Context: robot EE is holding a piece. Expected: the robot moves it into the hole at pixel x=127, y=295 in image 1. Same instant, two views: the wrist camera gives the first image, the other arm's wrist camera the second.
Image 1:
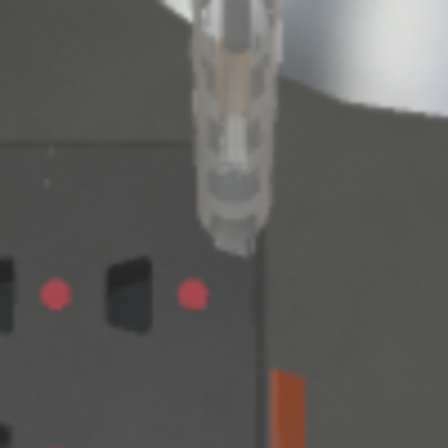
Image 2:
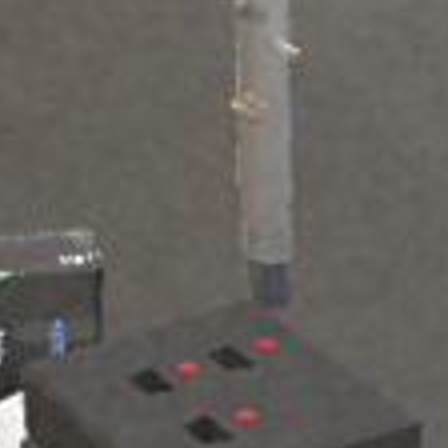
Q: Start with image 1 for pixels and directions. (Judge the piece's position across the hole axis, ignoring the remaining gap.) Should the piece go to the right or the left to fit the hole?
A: It should go to the left.
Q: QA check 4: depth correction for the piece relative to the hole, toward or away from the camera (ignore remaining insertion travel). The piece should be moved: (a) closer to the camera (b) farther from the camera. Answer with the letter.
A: a
